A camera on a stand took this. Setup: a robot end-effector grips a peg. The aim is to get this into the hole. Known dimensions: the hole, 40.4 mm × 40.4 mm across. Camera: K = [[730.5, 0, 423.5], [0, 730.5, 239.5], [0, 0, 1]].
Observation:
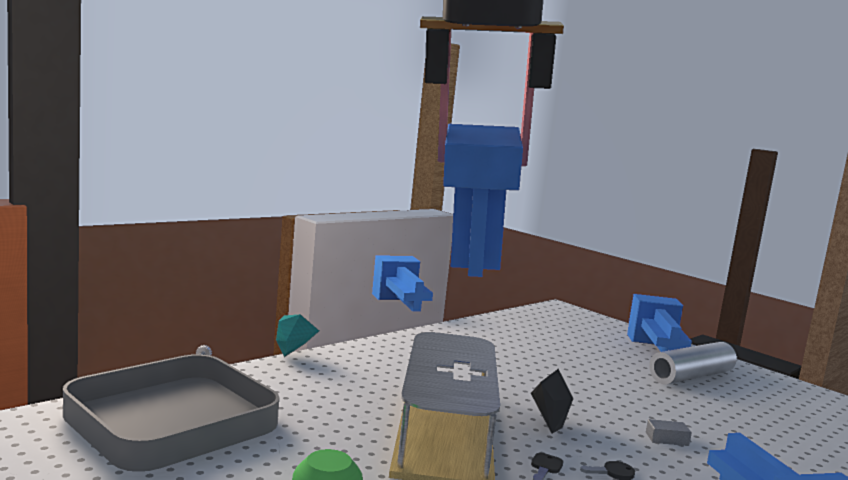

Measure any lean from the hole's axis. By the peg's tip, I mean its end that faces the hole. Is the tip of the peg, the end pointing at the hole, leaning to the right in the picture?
Yes
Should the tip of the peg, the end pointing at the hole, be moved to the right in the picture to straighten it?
No
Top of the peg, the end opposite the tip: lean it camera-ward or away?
Away
